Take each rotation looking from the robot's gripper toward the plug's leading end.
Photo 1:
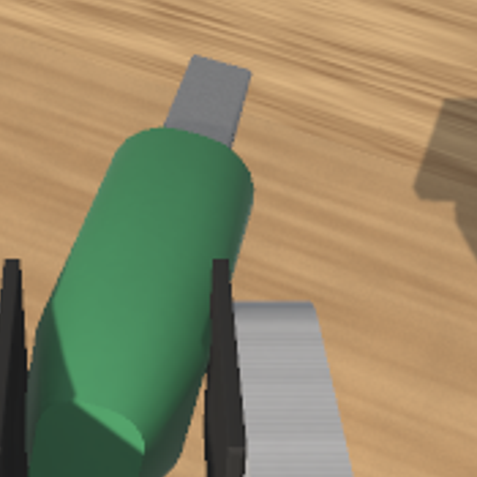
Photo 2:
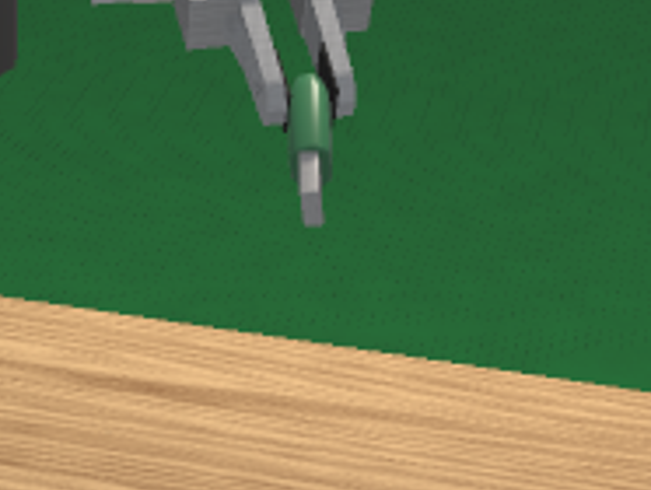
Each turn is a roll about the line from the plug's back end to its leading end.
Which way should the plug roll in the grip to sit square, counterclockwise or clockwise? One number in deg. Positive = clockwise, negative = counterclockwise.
-10
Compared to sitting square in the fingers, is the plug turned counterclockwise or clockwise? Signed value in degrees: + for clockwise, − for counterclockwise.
10
